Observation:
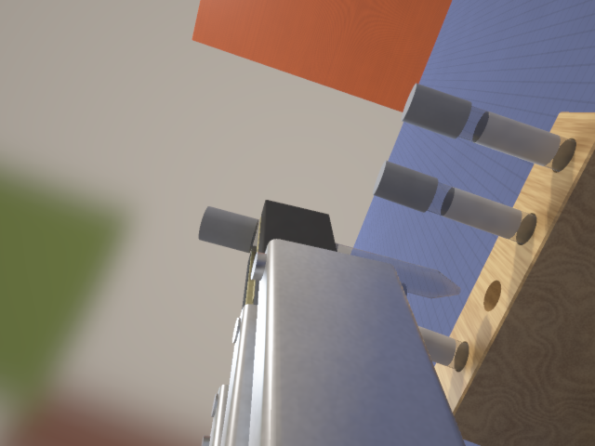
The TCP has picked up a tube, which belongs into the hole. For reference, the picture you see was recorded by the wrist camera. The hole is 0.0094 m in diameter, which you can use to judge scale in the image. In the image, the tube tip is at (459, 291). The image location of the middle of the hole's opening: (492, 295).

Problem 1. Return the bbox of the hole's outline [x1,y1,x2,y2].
[483, 280, 501, 311]
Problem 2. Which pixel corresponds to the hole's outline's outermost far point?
(485, 293)
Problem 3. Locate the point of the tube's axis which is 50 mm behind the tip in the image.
(291, 246)
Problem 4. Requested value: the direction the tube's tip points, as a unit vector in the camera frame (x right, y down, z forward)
[0.97, 0.26, 0.02]
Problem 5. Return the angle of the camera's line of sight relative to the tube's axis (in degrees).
67 degrees
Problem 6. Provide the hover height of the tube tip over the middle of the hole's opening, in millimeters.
9 mm
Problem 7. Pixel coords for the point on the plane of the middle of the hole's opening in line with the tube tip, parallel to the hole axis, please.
(488, 301)
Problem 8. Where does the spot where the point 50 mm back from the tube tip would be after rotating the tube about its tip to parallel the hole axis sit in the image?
(295, 232)
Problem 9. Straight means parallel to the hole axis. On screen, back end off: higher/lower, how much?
Lower, 5°
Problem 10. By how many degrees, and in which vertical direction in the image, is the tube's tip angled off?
5° up
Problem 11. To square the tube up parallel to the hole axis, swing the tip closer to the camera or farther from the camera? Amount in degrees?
closer, 3 degrees
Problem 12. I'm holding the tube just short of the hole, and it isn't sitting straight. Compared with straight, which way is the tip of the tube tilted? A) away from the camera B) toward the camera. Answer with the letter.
A
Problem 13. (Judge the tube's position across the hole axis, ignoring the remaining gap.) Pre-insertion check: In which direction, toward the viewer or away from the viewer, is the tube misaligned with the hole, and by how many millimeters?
Away from the viewer, 1 mm
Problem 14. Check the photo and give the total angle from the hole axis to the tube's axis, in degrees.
5 degrees
